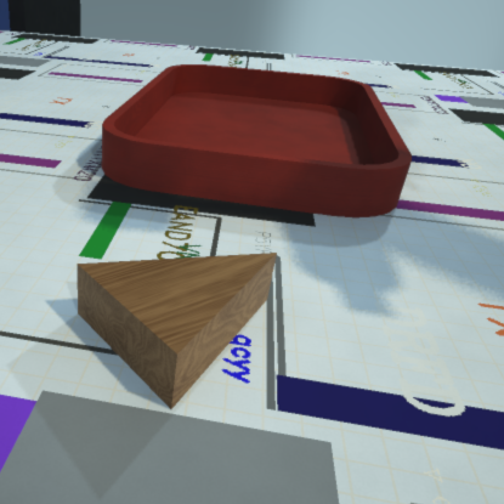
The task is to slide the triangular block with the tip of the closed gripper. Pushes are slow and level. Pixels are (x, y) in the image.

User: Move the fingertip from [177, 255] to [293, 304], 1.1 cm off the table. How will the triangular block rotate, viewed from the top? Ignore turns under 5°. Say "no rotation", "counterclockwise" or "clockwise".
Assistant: clockwise
